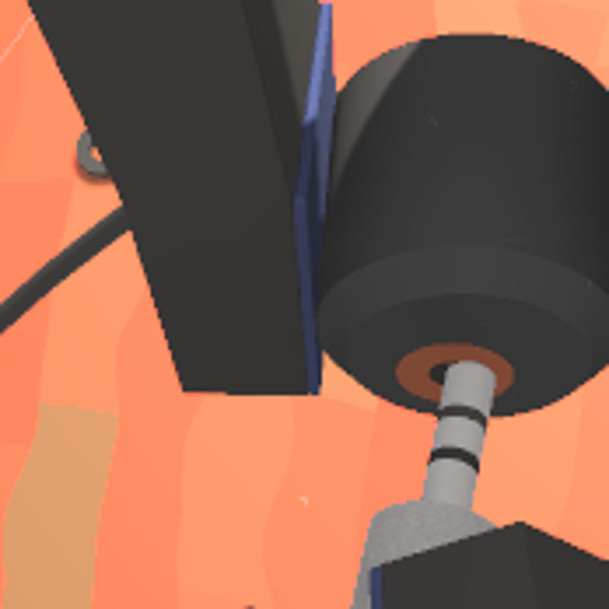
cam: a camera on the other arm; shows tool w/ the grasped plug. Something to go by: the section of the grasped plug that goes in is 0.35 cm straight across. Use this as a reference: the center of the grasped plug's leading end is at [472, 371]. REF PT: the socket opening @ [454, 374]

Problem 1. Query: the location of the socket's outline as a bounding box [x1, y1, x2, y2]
[429, 360, 480, 387]
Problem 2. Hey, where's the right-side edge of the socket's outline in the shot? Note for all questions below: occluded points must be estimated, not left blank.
[480, 375]
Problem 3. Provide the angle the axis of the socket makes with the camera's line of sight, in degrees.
60°
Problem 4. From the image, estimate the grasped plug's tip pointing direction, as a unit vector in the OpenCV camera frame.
[0.16, -0.87, 0.46]
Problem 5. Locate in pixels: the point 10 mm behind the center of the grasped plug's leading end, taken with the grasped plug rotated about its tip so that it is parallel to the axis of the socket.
[468, 499]
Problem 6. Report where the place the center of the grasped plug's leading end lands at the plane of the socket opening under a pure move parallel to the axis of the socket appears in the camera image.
[473, 342]
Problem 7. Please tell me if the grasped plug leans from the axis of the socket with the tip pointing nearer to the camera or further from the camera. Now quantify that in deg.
further, 6°
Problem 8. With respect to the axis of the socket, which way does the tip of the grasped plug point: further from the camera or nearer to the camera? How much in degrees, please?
further, 6°
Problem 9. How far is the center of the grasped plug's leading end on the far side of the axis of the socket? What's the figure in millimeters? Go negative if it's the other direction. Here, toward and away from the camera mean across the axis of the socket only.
-4.6
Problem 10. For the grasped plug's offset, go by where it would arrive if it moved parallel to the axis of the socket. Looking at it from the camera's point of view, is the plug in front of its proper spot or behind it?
front
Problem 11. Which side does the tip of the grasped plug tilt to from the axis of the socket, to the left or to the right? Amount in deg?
right, 8°
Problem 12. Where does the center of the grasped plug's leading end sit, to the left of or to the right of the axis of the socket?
right
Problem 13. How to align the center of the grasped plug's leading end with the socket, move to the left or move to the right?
left
